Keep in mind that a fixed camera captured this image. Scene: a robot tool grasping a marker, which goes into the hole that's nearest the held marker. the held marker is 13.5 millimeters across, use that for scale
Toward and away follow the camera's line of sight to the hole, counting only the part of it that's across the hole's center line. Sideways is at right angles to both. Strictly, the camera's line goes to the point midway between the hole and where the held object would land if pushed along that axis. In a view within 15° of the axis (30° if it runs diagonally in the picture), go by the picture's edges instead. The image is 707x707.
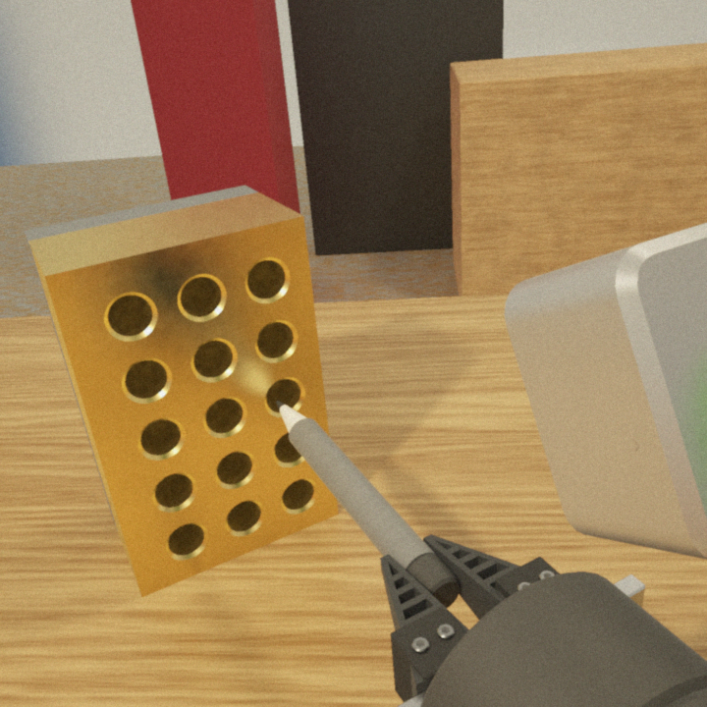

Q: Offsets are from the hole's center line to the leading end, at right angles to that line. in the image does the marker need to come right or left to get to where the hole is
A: right

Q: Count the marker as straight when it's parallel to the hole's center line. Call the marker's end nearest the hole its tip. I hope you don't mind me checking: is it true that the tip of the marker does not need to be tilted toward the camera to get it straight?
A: Yes

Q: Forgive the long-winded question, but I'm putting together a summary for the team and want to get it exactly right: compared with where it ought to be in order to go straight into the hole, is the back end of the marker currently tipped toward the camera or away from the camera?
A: Away
